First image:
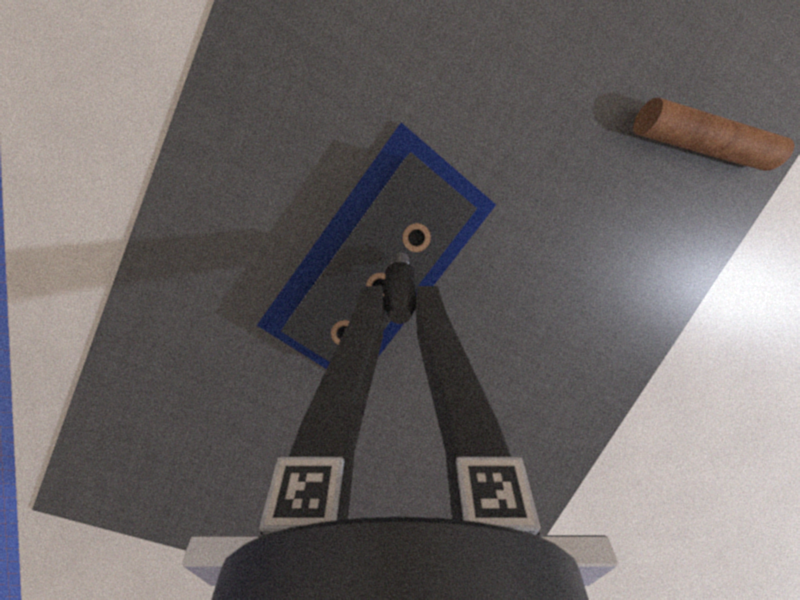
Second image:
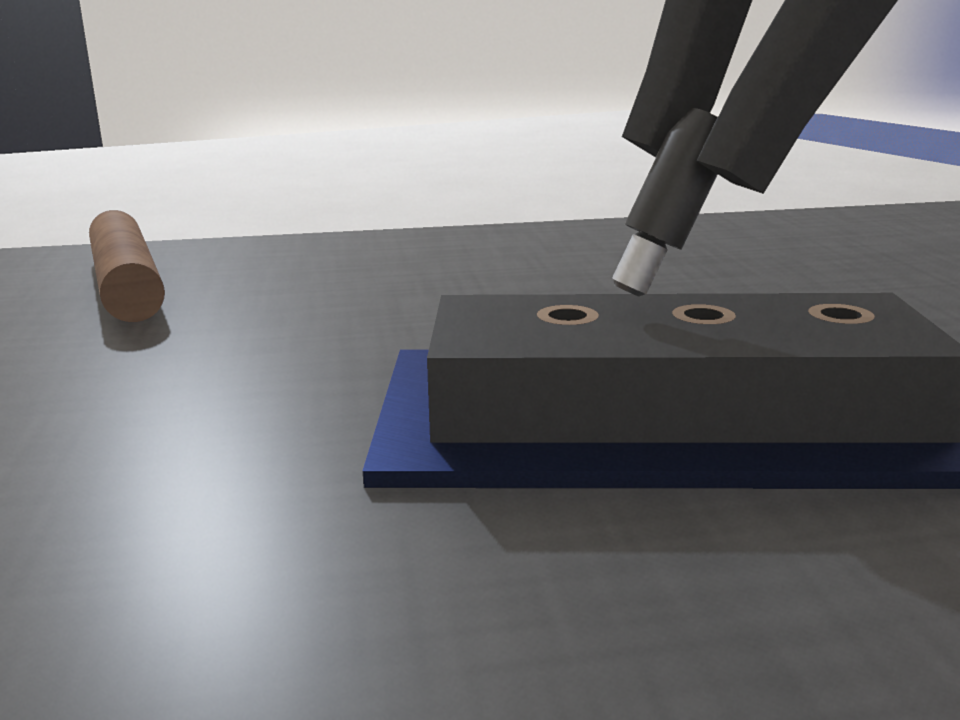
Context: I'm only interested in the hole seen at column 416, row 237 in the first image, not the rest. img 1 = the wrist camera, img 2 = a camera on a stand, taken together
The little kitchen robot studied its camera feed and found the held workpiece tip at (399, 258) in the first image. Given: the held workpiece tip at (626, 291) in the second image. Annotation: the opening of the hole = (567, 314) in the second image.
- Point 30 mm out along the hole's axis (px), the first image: (427, 242)
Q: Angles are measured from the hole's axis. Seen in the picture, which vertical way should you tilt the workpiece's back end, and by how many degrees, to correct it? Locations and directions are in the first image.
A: Up, 27°
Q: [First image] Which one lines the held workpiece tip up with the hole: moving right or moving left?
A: Right
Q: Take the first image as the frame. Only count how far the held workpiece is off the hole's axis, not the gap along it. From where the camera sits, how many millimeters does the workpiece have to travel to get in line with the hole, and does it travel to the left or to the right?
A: 10 mm, to the right
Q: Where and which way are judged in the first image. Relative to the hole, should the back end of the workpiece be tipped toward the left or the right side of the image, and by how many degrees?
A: Toward the right side, 6 degrees
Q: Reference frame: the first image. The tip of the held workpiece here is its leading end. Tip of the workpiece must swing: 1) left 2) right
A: 1
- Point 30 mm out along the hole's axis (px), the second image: (570, 191)
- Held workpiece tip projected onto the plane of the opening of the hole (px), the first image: (398, 256)
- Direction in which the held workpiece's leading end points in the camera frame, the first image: [0.00, -0.64, 0.76]
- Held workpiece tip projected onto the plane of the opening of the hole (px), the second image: (625, 316)
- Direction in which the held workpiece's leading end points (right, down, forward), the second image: [-0.41, 0.90, 0.16]
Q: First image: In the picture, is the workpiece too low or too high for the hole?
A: It's too low in the picture.
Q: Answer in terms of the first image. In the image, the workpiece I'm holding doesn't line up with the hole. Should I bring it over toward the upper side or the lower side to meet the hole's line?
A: upper
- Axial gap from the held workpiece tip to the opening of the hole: 6 mm
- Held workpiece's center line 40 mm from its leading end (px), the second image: (702, 133)
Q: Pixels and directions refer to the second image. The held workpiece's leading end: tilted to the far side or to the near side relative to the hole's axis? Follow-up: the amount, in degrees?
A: Near side, 15°
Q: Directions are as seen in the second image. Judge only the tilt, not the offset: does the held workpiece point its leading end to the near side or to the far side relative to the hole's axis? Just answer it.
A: Near side
